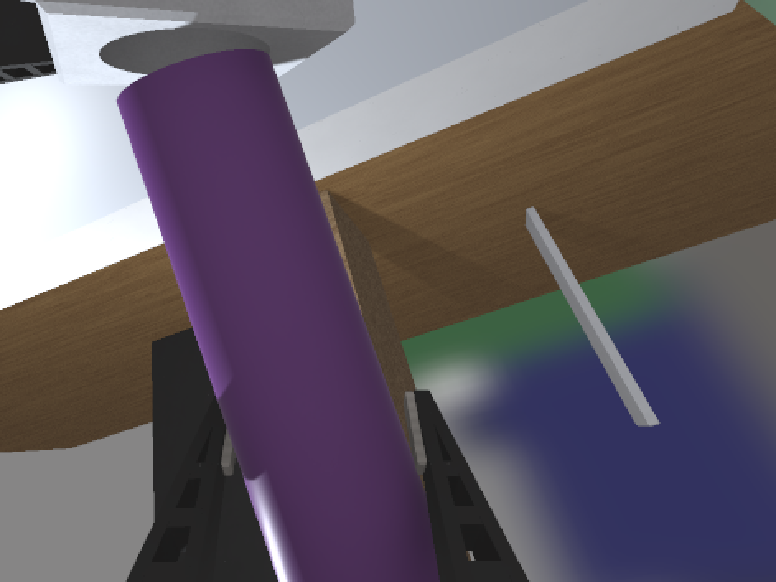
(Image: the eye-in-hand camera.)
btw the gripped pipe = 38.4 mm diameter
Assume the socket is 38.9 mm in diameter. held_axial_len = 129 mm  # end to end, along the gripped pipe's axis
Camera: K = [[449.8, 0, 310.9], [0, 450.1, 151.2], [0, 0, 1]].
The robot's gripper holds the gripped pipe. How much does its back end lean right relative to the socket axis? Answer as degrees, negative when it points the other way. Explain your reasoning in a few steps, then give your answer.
Tip at (197, 82)
50 mm back along its center line: (264, 275)
If it were straight, that would be at (214, 286)
The difference has a component of 49.5 px right
At about 4.2 px/mm, that's 49.5 / 4.2 = 11.8 mm
Its back end leans asin(11.8 / 50) = 14° that way, so its tip points left
Answer: 14
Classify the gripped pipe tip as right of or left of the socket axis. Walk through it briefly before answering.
Tip at (197, 82), socket at (188, 56)
Gap along the axis ≈ 5.5 mm
Pushed straight in, it lands at (195, 61)
Its miss has a component of 6.3 px right
Scale that way ≈ 4.24 px/mm
Offset = 6.3 / 4.24 = 1.5 mm
Answer: Right
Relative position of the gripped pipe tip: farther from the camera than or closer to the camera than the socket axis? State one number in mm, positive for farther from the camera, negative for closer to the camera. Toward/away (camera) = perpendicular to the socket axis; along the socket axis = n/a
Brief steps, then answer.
Tip at (197, 82), socket at (188, 56)
Gap along the axis ≈ 5.5 mm
Pushed straight in, it lands at (195, 61)
Its miss has a component of 5.0 px farther from the camera
Scale that way ≈ 1.16 px/mm
Offset = 5.0 / 1.16 = 4.3 mm
Answer: 4.3
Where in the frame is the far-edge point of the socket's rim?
(190, 76)
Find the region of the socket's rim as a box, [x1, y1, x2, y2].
[99, 28, 269, 76]
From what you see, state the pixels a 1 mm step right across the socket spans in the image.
4.3
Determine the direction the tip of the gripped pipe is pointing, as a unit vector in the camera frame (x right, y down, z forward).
[-0.34, -0.94, 0.05]
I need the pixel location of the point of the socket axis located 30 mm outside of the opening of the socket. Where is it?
(199, 181)
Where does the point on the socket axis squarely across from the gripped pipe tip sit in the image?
(190, 78)
